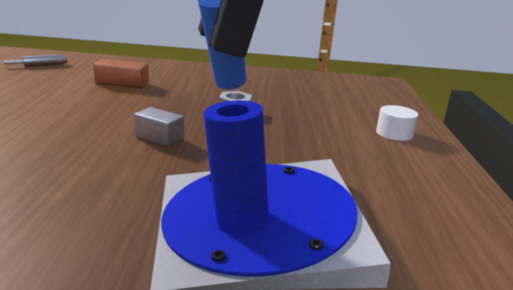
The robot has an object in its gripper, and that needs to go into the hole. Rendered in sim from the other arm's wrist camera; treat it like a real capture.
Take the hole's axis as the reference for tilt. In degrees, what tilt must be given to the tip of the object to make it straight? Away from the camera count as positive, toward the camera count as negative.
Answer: -18°
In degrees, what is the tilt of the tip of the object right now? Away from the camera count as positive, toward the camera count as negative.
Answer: +18°
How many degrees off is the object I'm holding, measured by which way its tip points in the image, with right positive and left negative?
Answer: 3°
